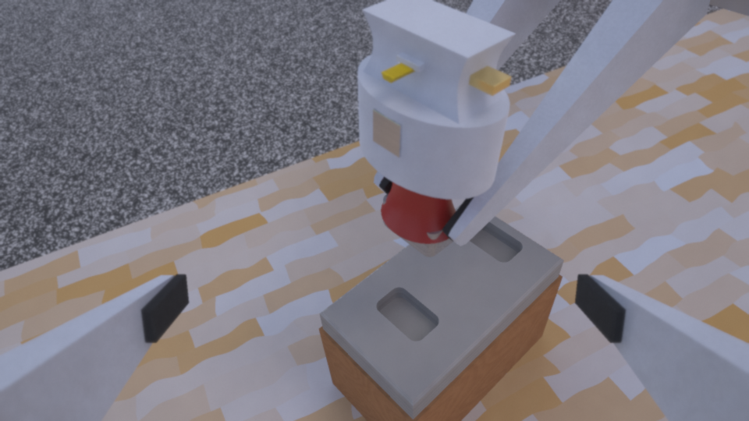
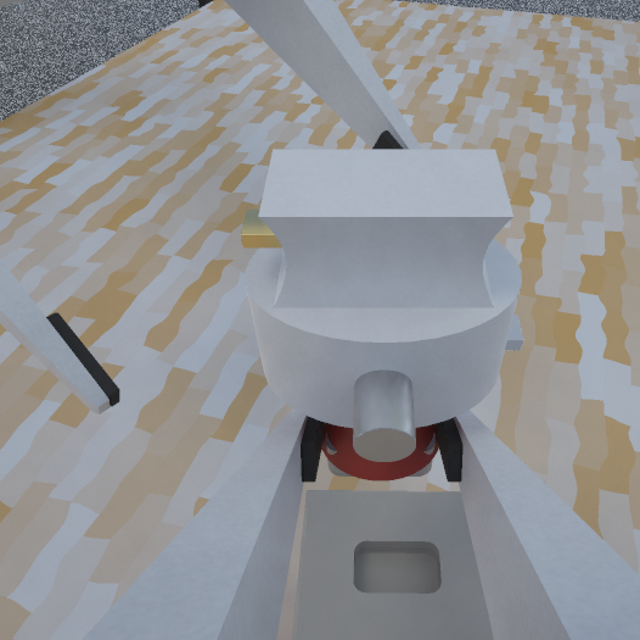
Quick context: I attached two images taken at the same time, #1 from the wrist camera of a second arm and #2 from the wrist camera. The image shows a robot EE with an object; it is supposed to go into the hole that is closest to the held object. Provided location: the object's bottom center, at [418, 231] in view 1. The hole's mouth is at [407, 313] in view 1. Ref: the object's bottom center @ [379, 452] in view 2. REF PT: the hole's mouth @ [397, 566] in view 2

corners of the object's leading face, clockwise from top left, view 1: [381, 223], [407, 205], [455, 239], [429, 259]
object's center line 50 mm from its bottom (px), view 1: [431, 70]
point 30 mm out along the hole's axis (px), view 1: [406, 260]
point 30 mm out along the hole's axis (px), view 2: [402, 502]
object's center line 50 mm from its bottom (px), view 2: [383, 252]
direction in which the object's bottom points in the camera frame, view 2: [0.00, 0.68, 0.74]
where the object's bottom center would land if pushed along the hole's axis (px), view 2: [376, 565]
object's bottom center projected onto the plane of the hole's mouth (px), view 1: [417, 322]

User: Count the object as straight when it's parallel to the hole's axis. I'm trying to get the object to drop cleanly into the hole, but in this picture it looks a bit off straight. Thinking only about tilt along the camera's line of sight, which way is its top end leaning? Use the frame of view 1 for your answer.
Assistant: Away from the camera

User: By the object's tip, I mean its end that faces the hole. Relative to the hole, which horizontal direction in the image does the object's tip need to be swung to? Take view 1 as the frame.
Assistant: Right

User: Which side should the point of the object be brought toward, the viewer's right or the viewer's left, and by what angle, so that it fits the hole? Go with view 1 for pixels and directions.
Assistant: The viewer's right, 3.1°

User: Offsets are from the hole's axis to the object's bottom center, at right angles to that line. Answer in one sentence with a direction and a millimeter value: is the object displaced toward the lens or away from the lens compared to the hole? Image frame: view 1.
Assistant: It is displaced 4 mm toward the lens.

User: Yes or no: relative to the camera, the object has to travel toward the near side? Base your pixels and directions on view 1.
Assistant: No

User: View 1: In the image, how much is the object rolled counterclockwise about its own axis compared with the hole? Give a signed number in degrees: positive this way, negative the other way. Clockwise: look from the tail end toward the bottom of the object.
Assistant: +0.4
